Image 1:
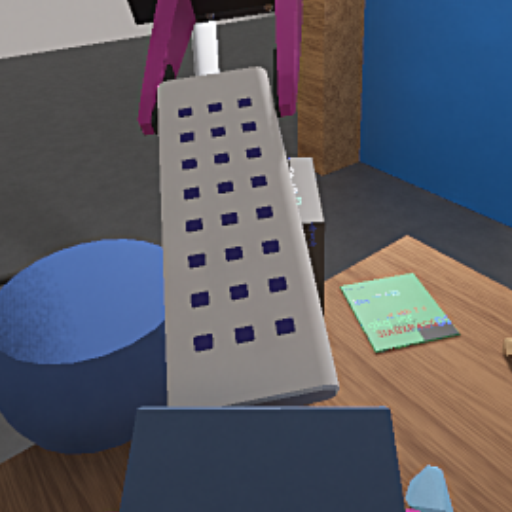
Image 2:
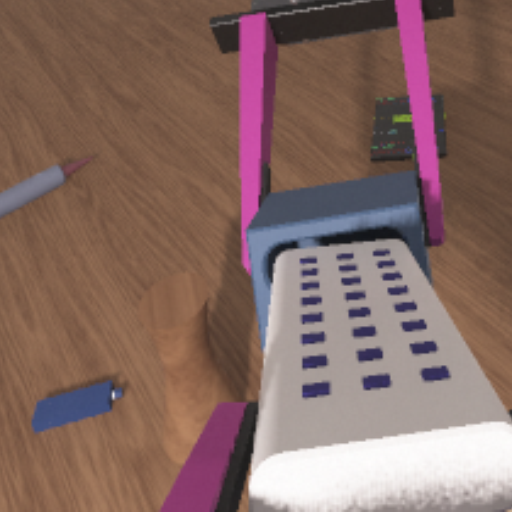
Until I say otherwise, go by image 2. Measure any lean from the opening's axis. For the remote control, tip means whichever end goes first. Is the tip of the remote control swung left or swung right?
It's swung left.
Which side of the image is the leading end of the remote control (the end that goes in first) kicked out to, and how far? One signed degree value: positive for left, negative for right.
7°
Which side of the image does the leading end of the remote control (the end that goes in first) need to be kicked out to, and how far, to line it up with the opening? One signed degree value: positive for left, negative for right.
-7°
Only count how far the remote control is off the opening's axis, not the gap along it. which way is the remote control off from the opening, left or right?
right
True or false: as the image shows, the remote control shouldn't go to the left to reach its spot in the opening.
False
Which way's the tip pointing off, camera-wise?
Away from the camera.
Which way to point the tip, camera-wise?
Toward the camera.
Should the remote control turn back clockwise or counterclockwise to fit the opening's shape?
counterclockwise
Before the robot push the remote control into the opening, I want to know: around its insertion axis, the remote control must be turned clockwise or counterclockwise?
Counterclockwise
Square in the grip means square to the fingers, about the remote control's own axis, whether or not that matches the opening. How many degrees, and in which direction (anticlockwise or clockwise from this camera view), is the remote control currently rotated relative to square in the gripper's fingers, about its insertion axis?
6°, anticlockwise
